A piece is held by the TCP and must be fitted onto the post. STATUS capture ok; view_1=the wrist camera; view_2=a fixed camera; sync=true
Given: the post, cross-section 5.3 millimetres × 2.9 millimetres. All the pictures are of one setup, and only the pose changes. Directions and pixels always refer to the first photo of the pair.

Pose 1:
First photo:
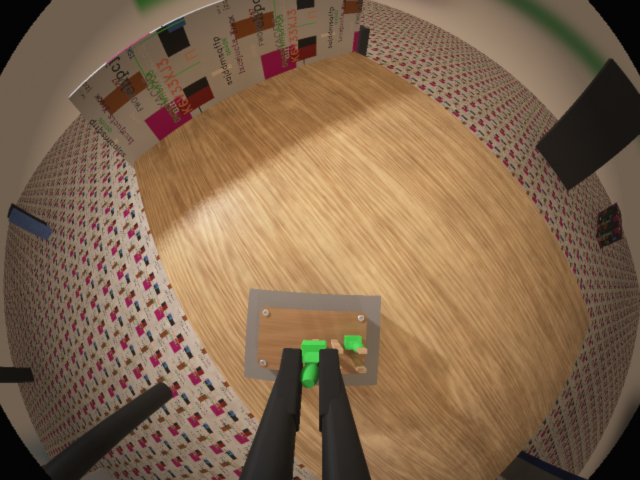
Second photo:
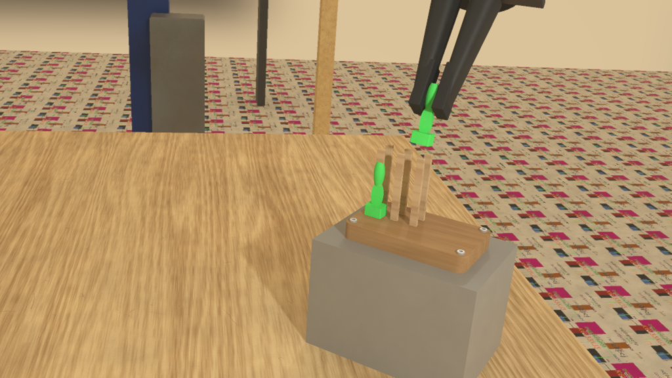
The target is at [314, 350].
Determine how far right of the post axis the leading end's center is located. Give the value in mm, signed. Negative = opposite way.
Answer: 0
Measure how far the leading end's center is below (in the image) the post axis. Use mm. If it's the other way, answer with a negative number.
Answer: -3
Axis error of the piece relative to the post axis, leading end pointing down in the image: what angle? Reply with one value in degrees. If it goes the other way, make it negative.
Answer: -11.0
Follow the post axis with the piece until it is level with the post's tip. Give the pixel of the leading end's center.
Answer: [314, 346]
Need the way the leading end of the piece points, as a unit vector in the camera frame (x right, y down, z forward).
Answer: [0.04, 0.12, 0.99]
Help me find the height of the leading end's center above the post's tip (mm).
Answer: 12

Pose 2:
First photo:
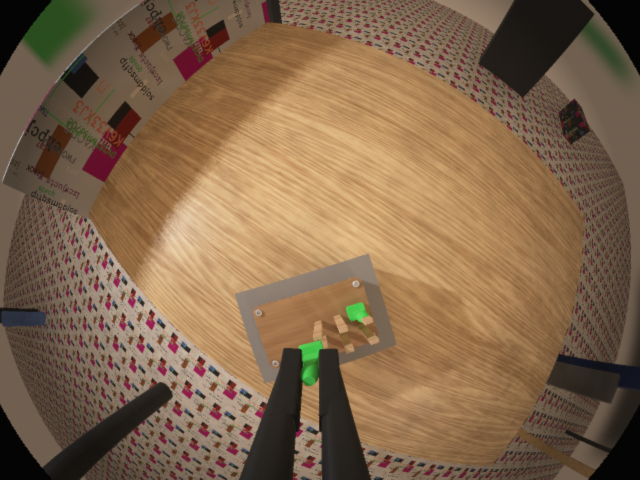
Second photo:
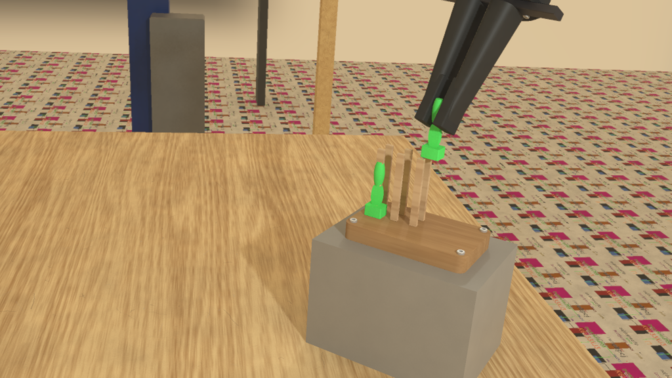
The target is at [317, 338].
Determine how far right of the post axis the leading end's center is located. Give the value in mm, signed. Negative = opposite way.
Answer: -3
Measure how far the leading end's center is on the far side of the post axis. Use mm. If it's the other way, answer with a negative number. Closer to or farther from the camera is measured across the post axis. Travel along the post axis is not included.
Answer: 8
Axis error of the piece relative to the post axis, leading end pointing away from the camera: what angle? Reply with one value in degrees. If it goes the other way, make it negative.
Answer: 0.0
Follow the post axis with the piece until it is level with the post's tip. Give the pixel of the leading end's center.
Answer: [312, 351]
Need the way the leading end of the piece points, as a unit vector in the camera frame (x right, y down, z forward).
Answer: [0.00, 0.19, 0.98]
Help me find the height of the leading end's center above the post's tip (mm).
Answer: 0

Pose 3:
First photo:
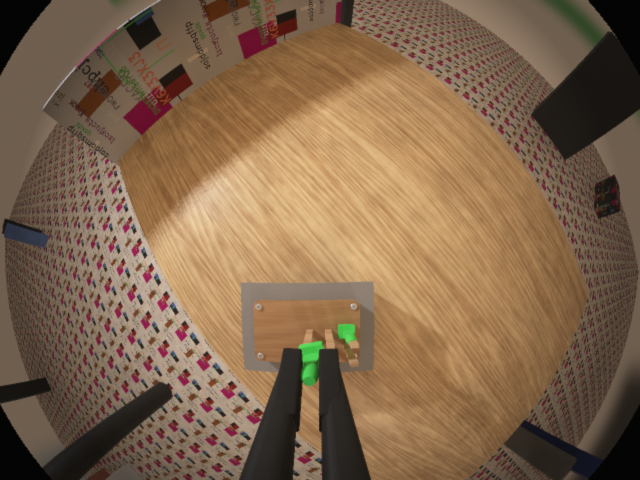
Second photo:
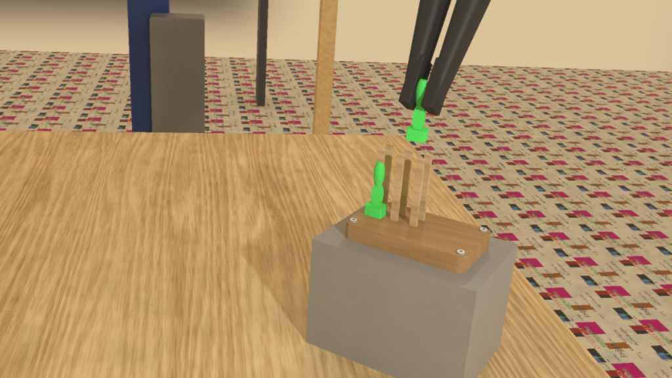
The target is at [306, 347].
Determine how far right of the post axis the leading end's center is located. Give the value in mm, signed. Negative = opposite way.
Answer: 4
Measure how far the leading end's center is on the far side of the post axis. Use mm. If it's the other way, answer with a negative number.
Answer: -3
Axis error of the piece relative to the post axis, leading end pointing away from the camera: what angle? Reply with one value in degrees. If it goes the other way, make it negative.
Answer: 0.0
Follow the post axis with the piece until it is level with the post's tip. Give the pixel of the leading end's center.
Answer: [313, 345]
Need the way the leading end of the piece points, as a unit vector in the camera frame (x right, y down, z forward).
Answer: [0.00, 0.19, 0.98]
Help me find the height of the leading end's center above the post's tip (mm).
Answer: 13

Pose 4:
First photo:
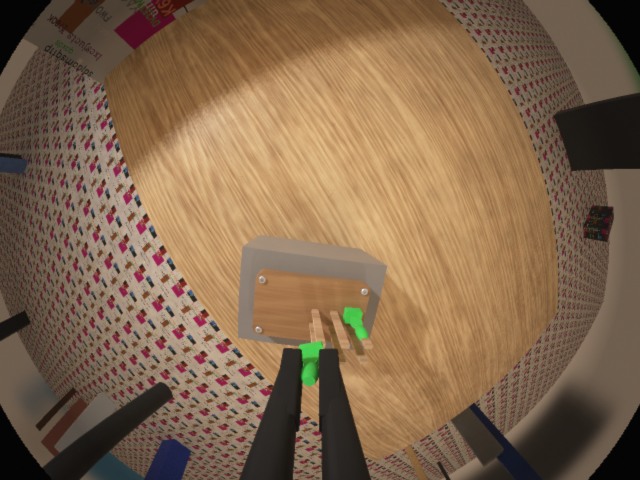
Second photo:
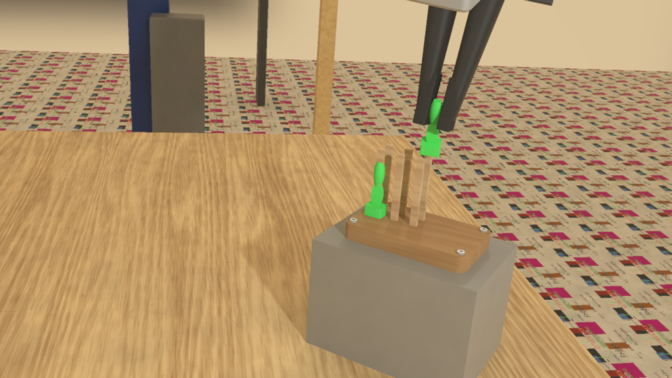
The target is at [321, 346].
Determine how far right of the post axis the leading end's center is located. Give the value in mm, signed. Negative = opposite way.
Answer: -6
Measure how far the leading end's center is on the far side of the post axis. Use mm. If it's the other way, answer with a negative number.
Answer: -2
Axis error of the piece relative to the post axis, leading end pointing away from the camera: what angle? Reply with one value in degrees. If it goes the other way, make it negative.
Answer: 19.0
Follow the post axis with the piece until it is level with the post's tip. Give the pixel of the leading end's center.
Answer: [311, 345]
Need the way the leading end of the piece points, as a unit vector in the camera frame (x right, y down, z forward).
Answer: [0.00, 0.19, 0.98]
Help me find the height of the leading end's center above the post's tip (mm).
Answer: 7
